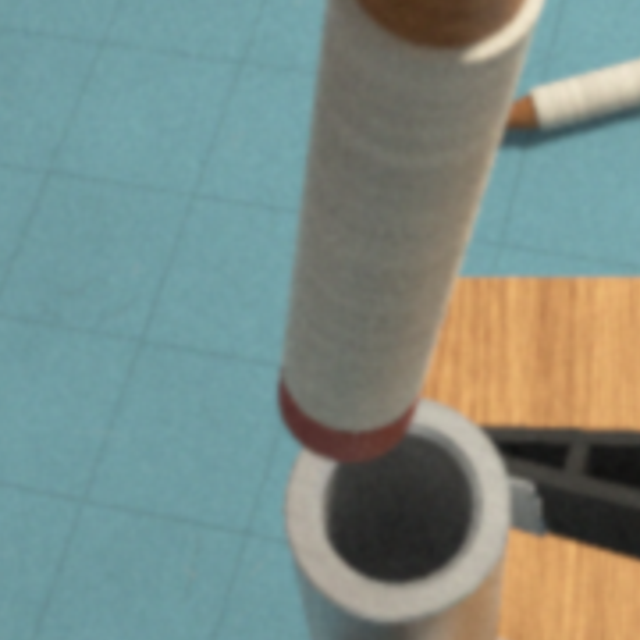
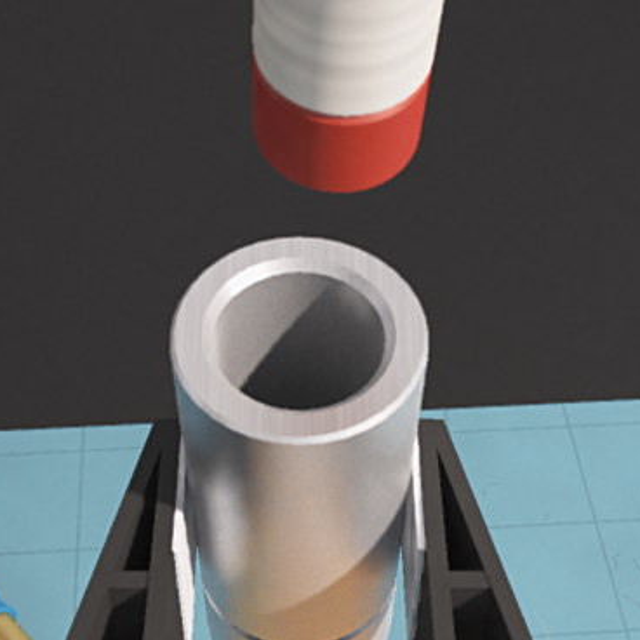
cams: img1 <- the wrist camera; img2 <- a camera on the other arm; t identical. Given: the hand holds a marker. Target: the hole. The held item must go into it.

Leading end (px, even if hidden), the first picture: (346, 397)
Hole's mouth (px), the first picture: (397, 504)
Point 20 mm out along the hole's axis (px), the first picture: (393, 436)
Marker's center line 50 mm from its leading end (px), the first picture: (400, 147)
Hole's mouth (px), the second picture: (299, 332)
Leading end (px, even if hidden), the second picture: (335, 133)
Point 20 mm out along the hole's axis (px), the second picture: (299, 165)
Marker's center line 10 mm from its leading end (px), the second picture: (343, 40)
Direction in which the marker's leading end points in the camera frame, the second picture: [-0.03, 0.46, 0.89]
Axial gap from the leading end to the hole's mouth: 17.9 mm
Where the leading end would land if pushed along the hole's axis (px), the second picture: (330, 282)
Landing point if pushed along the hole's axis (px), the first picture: (354, 460)
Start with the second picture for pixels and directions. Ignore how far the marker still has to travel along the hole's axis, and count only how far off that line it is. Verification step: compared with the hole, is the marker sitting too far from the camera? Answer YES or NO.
YES
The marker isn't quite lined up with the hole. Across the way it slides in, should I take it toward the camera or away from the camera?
toward
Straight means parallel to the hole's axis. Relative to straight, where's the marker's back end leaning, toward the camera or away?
It's leaning toward the camera.
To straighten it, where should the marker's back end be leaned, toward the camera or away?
It should be leaned away from the camera.
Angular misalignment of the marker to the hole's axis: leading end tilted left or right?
Left
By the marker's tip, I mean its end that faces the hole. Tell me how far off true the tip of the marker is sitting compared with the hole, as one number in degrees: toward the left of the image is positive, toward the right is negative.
2°
